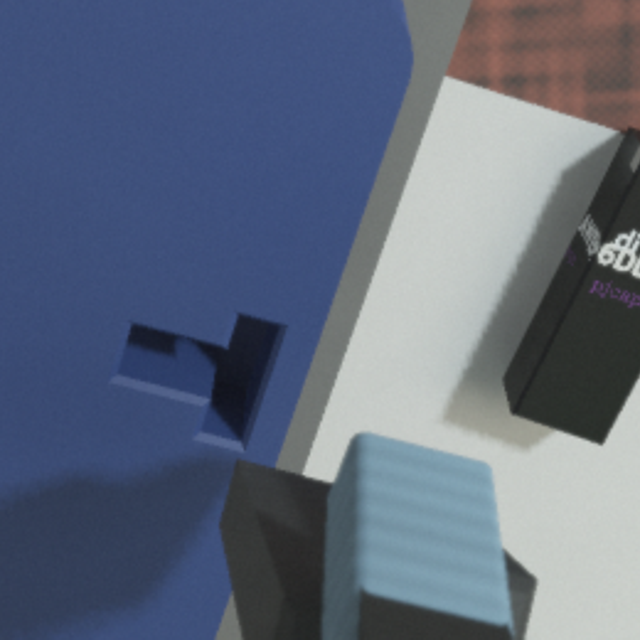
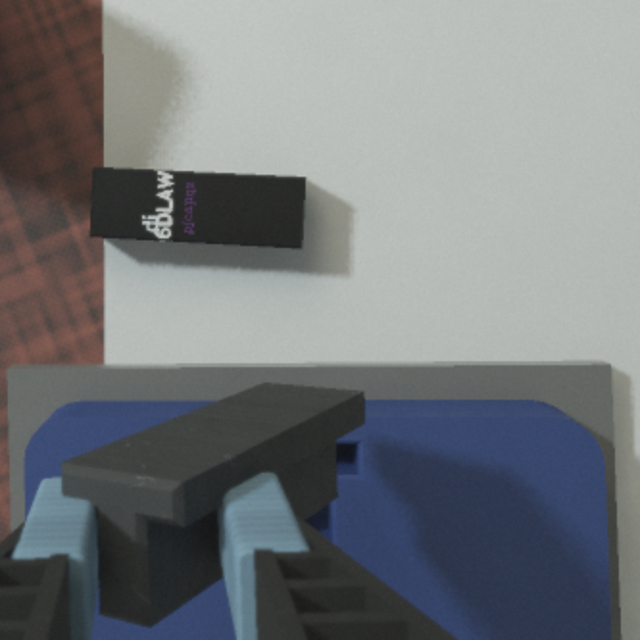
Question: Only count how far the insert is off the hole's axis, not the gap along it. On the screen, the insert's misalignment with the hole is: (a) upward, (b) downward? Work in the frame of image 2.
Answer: (a) upward
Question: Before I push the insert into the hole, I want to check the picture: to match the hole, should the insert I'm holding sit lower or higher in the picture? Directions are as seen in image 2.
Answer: lower
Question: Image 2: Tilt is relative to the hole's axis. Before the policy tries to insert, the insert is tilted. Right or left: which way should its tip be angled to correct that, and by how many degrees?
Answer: Left, 27 degrees
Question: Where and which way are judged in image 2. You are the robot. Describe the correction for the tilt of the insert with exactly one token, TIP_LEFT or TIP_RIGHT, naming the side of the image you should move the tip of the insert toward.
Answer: TIP_LEFT
